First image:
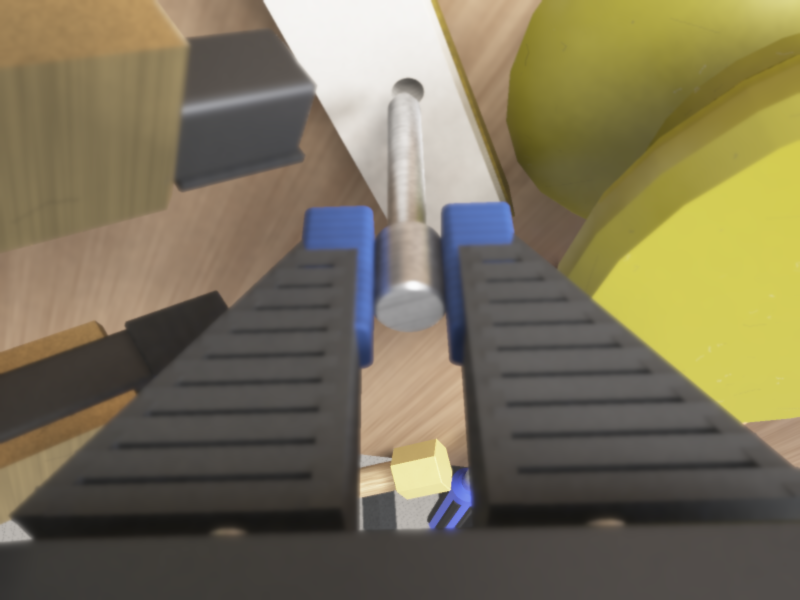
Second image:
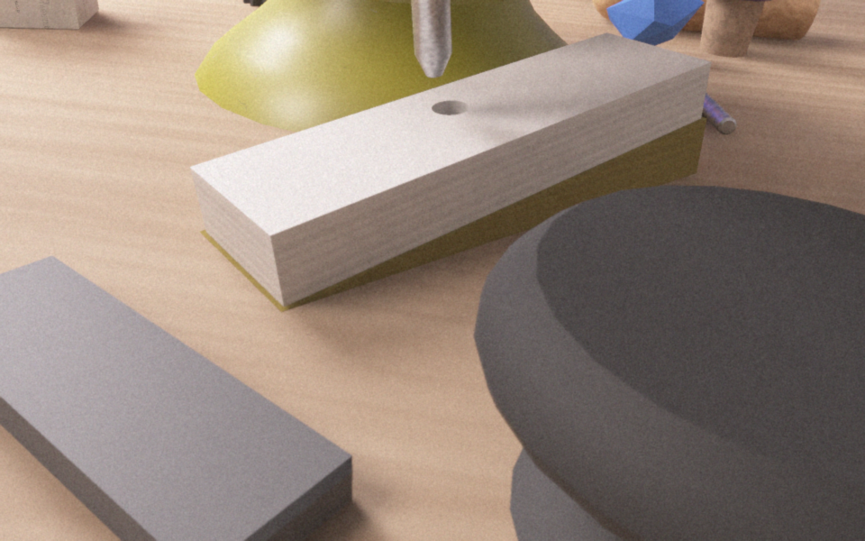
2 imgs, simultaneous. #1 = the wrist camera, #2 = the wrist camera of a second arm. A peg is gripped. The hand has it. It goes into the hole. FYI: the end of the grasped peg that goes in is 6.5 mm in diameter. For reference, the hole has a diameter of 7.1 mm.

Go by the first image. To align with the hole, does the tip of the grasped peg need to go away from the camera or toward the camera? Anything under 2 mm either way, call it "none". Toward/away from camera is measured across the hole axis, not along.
Away

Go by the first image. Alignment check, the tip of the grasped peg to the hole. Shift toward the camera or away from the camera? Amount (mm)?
Away, 3.2 mm

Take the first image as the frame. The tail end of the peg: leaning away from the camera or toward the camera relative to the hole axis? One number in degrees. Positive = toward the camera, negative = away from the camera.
1
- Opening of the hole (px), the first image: [407, 92]
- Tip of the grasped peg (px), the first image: [403, 98]
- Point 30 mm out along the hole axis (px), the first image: [413, 184]
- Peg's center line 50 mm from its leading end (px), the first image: [408, 277]
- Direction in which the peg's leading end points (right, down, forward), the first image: [-0.01, -0.75, 0.66]
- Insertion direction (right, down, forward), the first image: [-0.03, -0.76, 0.65]
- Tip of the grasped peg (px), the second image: [434, 74]
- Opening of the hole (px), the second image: [450, 107]
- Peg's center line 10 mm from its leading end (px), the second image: [431, 17]
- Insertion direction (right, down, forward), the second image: [0.04, 0.82, 0.57]
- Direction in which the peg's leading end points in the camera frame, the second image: [0.05, 0.81, 0.59]
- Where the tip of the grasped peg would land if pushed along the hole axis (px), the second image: [435, 112]
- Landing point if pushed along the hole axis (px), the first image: [402, 79]

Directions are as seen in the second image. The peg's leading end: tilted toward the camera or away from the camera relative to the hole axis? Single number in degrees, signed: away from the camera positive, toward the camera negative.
1
